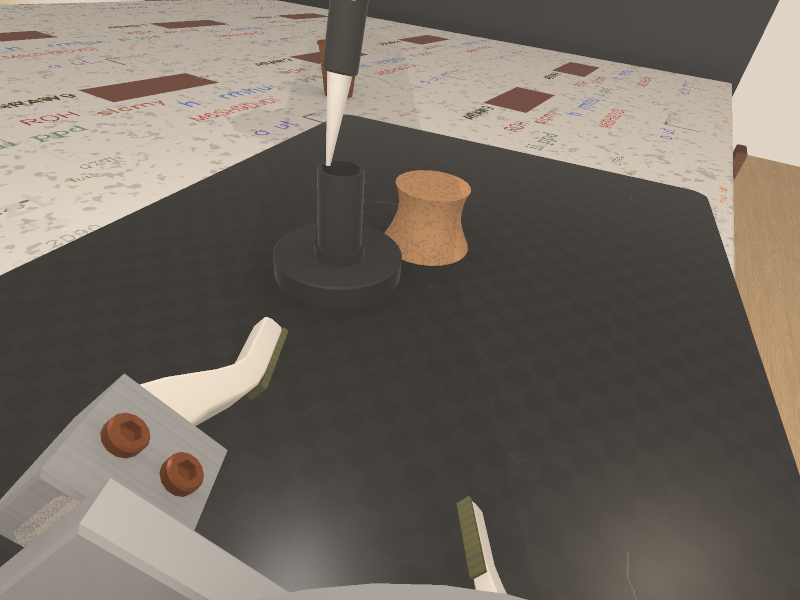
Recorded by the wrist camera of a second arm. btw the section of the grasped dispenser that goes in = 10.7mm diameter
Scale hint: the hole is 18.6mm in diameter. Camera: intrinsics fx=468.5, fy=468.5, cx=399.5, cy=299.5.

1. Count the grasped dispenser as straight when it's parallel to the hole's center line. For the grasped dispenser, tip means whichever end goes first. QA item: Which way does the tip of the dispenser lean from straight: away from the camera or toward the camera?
The tip leans 8° toward the camera.
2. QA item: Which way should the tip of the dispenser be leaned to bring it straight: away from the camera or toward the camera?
The tip should be leaned 8° away from the camera.
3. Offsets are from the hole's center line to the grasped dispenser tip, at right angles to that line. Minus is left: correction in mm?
6.0 mm
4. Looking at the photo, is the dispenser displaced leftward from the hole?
Yes
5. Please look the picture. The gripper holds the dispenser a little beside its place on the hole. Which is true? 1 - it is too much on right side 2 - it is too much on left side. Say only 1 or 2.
2
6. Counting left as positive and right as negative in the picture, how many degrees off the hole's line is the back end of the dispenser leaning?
-7°
